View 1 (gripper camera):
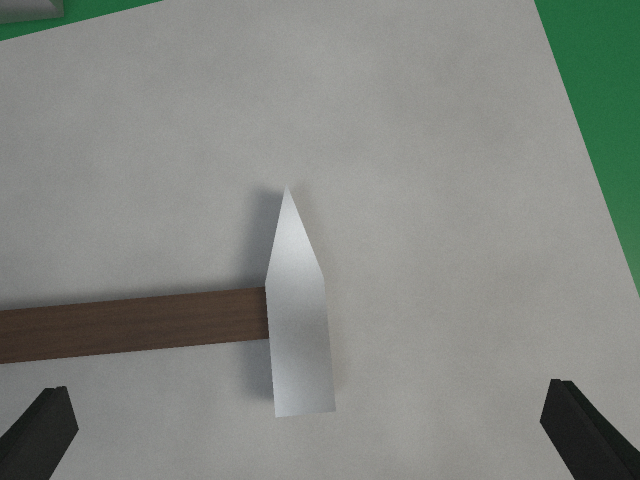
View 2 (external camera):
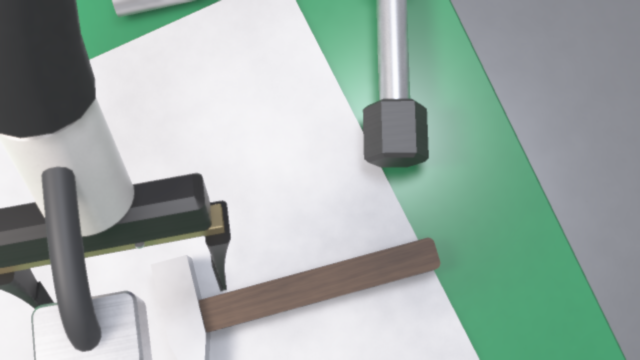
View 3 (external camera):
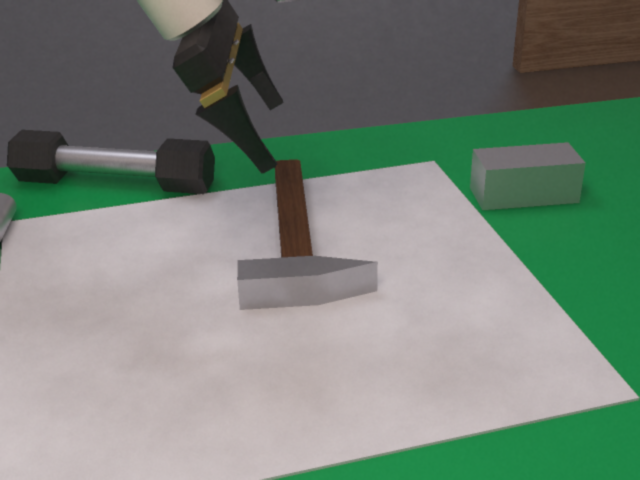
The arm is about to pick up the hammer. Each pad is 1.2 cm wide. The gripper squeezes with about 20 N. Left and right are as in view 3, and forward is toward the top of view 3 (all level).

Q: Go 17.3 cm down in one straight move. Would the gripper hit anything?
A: Yes
